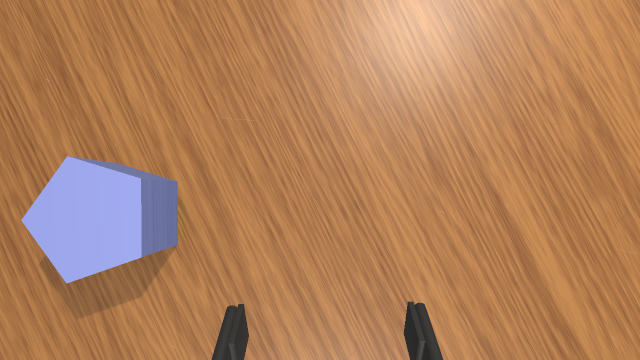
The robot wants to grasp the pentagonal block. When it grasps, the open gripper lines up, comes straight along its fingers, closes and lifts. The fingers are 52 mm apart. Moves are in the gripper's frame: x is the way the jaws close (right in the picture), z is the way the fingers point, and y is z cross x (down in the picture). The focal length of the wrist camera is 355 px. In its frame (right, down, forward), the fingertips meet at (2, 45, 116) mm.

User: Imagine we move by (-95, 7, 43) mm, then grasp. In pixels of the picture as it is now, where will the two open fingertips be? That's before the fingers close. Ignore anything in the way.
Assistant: (53, 255) and (169, 253)

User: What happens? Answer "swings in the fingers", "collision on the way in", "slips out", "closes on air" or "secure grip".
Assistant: secure grip

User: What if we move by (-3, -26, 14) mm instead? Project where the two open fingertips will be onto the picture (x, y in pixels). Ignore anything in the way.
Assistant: (234, 229) and (393, 227)

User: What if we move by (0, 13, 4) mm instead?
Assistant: (253, 335) and (399, 333)

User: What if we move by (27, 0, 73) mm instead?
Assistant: (325, 201) and (428, 200)

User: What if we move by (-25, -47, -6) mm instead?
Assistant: (123, 208) and (329, 204)
